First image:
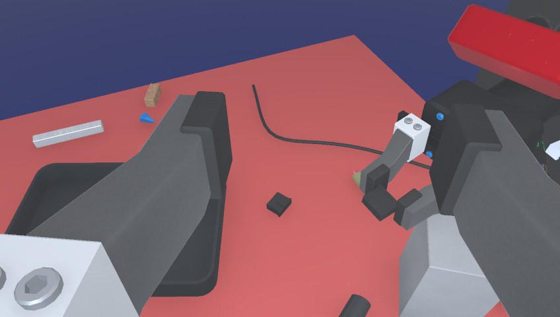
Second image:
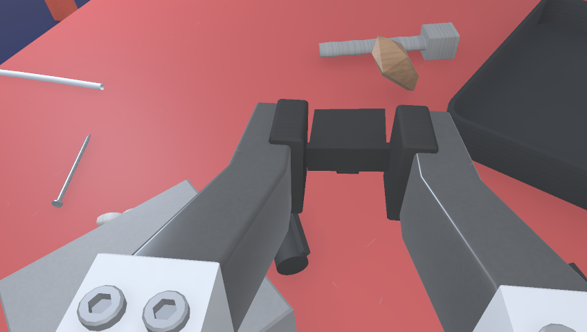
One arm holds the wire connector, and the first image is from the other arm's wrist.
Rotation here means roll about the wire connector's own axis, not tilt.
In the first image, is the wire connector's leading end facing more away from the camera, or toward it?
toward

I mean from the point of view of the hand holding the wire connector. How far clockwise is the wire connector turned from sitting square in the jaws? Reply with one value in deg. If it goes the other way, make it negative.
-6

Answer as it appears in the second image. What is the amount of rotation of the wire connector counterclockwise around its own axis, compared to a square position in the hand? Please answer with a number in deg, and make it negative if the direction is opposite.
6
